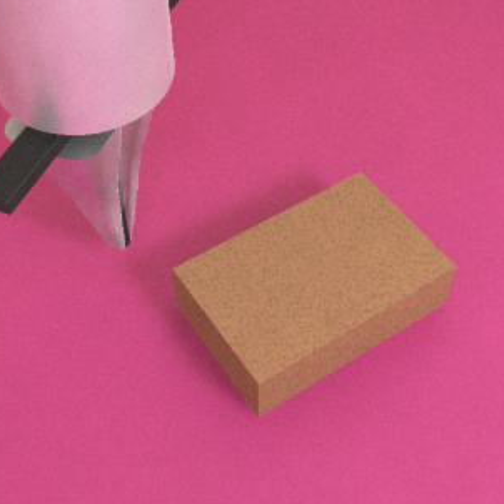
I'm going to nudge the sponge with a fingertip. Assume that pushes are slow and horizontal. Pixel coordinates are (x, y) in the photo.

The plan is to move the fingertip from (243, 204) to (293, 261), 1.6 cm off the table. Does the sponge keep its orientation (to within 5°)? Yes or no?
Yes
